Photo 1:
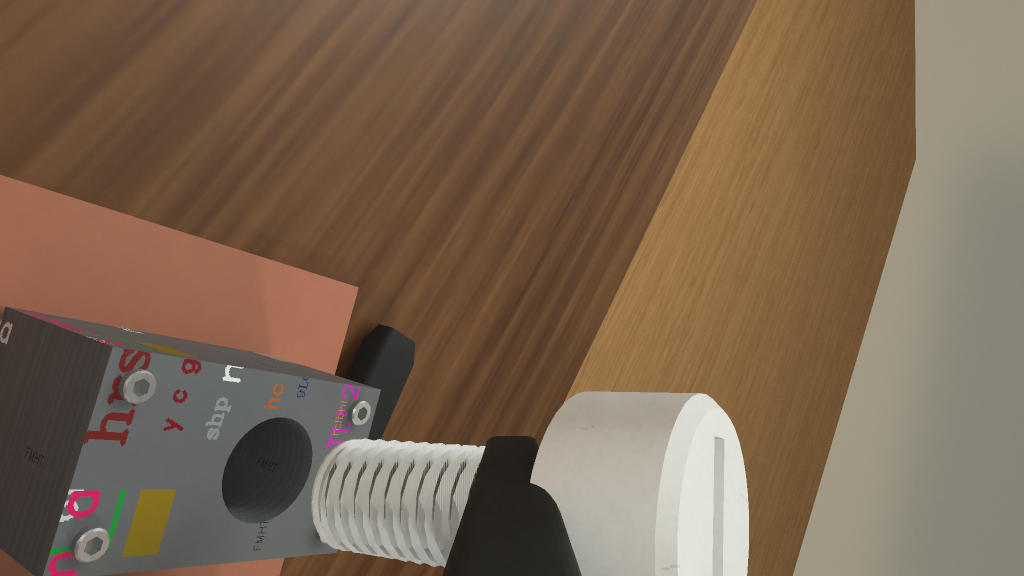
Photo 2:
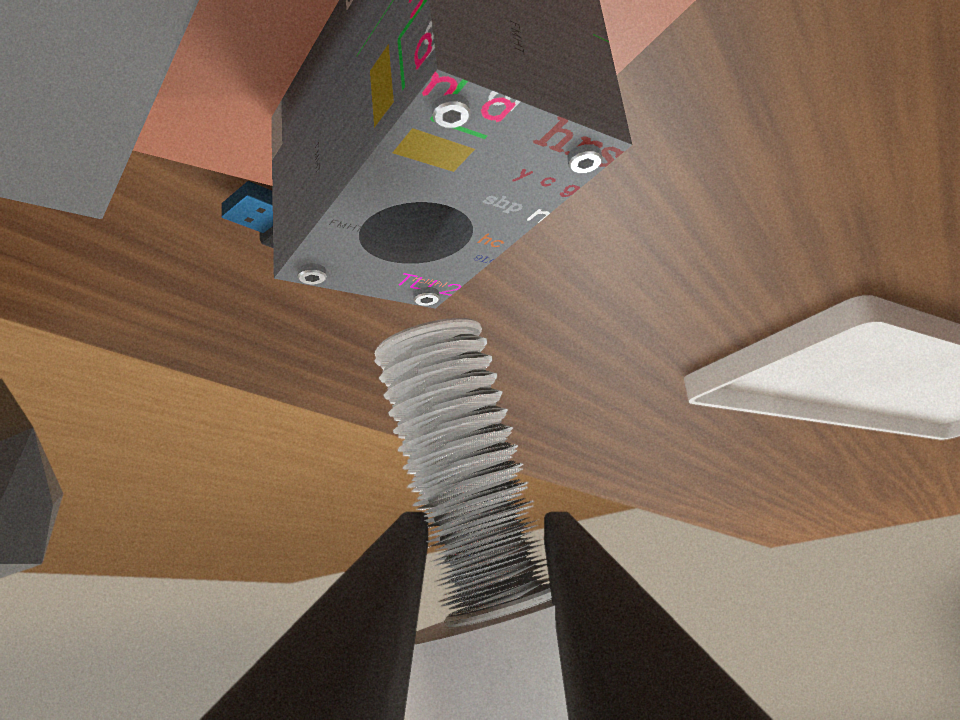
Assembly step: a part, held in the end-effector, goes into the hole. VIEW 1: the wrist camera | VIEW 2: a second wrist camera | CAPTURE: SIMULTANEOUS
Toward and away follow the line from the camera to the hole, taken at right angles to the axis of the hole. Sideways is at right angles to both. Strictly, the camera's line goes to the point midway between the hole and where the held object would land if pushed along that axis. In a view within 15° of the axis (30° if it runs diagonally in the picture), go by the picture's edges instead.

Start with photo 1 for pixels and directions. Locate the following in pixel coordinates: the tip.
[348, 493]
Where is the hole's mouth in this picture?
[269, 470]
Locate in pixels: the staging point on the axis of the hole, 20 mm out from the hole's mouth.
[340, 502]
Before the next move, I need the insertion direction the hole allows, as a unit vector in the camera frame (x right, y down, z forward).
[-0.81, -0.15, 0.56]
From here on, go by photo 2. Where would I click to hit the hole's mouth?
[416, 234]
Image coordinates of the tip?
[427, 338]
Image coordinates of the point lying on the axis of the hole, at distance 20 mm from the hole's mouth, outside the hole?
[425, 334]
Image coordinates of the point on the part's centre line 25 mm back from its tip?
[465, 476]
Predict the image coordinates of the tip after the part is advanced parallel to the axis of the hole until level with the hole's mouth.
[418, 241]
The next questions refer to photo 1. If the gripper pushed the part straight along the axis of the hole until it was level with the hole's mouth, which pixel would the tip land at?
[279, 462]
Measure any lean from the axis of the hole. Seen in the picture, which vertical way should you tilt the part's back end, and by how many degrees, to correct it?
Down, 12°
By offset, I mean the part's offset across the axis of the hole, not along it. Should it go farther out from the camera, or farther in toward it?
Farther in toward the camera, 1.4 mm.
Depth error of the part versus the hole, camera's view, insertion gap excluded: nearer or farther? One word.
farther
